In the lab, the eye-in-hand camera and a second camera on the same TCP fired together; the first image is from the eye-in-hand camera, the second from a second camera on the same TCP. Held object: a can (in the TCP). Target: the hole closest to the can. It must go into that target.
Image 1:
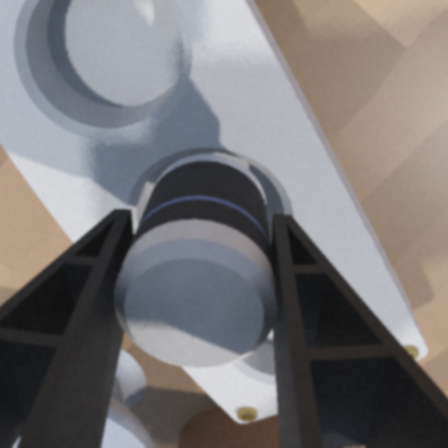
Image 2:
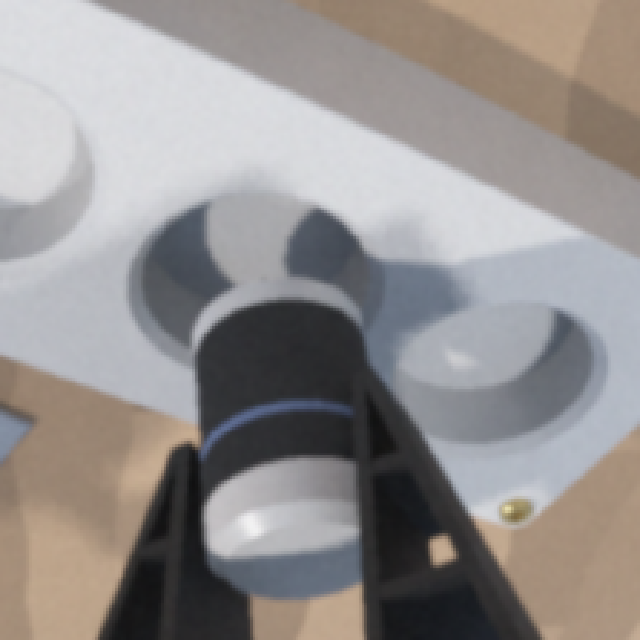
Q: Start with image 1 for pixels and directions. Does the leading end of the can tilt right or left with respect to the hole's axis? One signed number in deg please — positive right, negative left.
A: 0.6

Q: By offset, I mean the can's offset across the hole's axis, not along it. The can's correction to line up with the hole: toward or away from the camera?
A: Away

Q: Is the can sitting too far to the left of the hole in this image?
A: Yes

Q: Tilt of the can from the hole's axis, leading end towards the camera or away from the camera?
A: away

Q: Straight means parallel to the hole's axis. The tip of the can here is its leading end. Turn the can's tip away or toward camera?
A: toward

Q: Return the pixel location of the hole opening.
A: (209, 223)

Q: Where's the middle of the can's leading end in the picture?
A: (208, 204)

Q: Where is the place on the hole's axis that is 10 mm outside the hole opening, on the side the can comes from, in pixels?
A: (206, 250)

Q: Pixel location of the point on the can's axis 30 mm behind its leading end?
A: (197, 283)

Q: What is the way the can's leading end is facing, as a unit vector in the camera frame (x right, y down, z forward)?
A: [-0.05, -0.24, 0.97]

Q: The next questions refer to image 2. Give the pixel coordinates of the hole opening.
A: (256, 293)

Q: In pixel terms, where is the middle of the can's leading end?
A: (276, 323)

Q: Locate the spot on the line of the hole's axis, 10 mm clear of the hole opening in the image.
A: (258, 343)

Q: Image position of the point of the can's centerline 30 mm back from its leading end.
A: (297, 501)

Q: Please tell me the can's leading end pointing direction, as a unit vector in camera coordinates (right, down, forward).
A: [-0.05, -0.70, 0.71]

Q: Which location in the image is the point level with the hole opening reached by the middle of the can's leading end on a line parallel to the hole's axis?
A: (276, 317)

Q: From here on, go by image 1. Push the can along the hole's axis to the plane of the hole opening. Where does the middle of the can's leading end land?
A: (209, 201)

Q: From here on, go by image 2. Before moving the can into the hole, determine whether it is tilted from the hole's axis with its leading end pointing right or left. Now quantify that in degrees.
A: left, 3.0 degrees

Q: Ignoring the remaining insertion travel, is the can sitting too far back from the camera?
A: Yes.
